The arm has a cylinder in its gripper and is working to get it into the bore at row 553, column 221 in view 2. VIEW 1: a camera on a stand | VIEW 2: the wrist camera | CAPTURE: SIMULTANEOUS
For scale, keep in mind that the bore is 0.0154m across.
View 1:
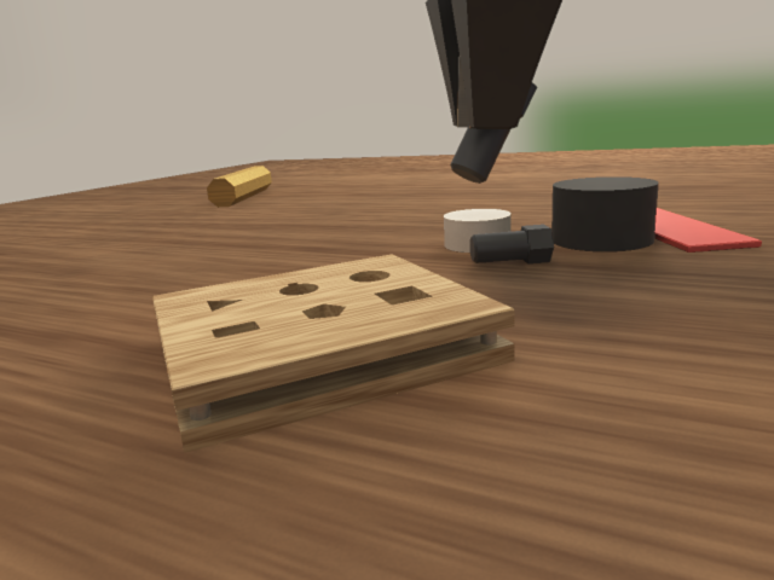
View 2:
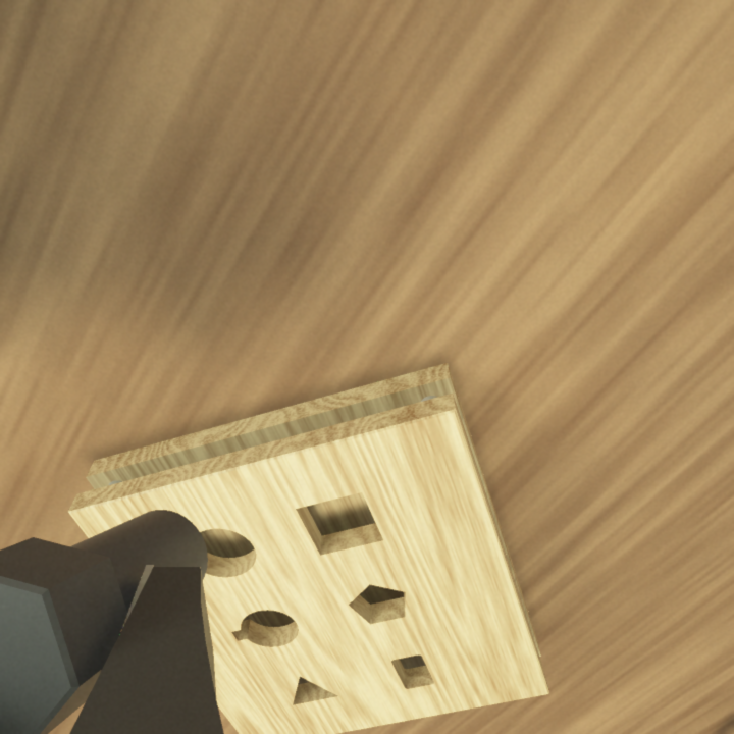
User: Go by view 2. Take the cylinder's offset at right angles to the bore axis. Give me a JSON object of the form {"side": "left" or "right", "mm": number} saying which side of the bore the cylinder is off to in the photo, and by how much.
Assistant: {"side": "left", "mm": 9.2}
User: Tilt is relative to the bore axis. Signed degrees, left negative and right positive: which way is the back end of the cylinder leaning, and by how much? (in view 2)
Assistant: -19°
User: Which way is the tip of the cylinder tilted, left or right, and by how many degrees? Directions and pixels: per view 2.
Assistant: Right, 19 degrees
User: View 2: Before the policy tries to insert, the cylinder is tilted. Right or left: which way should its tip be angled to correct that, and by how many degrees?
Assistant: Left, 19 degrees
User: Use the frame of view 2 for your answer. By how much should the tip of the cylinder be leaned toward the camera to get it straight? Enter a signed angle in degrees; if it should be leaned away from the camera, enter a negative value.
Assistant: 27°
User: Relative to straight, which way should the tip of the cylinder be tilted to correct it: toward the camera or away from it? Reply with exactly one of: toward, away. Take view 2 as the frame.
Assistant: toward
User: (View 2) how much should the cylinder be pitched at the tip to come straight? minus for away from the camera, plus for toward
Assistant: +27°
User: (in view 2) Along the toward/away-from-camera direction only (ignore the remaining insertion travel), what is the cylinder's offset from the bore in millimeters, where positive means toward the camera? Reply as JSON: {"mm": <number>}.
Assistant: {"mm": 36.0}
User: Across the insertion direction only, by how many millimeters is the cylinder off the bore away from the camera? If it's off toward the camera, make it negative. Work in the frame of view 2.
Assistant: -36.0 mm
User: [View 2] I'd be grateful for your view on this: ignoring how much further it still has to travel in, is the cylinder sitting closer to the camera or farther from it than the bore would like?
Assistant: closer
